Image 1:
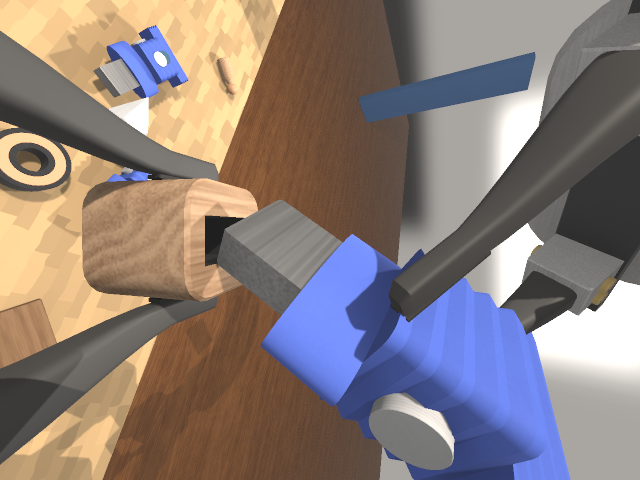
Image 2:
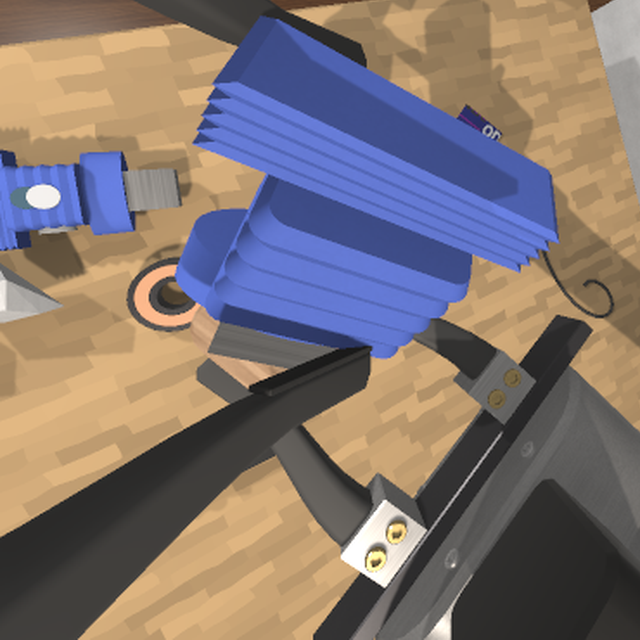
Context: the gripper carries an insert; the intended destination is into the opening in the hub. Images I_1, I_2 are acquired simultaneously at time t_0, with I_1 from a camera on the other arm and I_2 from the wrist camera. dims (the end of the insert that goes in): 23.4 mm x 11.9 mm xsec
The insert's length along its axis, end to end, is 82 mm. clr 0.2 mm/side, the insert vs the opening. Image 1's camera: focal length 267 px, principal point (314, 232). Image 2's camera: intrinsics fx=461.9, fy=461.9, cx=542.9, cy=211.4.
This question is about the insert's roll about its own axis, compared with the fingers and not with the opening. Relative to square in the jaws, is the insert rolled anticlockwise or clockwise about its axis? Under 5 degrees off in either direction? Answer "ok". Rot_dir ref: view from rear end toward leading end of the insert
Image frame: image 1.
clockwise
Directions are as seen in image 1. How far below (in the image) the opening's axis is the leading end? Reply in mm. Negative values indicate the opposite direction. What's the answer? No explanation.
-3.1
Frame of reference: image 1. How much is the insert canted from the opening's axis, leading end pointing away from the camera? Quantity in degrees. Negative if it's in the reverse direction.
-0.6
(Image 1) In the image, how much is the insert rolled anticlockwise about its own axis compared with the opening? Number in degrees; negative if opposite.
+28.3
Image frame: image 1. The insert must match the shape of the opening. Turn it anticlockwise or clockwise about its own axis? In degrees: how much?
clockwise, 28.3 degrees
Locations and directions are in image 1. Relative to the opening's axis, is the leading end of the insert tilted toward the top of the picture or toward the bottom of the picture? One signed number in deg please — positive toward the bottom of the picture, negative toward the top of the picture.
-34.0
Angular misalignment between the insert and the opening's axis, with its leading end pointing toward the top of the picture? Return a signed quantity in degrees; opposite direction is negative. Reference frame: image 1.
+34.0
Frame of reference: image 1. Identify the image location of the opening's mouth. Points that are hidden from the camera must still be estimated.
(231, 238)
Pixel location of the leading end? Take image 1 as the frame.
(250, 227)
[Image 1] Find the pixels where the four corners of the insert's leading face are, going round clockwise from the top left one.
(224, 229), (278, 199), (268, 226), (216, 260)
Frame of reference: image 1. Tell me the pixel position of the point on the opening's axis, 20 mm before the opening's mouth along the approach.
(298, 240)
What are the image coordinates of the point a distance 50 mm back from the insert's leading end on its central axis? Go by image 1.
(404, 344)
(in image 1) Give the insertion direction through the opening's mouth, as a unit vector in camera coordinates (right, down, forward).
[-0.97, -0.02, 0.22]
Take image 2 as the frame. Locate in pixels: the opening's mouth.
(282, 330)
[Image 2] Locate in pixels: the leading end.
(269, 341)
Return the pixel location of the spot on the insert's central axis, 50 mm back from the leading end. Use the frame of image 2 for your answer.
(348, 241)
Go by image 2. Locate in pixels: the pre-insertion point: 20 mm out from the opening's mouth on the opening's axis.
(267, 334)
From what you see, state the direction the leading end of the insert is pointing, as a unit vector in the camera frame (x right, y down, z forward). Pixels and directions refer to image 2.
[-0.63, 0.54, 0.55]
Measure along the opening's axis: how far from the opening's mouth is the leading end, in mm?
5.9 mm
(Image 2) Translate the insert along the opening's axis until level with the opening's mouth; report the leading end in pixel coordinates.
(273, 340)
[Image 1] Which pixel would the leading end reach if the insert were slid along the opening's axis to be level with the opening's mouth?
(230, 227)
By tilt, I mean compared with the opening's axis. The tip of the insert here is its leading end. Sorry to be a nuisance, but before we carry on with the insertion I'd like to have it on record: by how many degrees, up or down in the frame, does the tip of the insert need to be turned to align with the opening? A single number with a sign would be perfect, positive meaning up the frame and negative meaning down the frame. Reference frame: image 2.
+24.8°
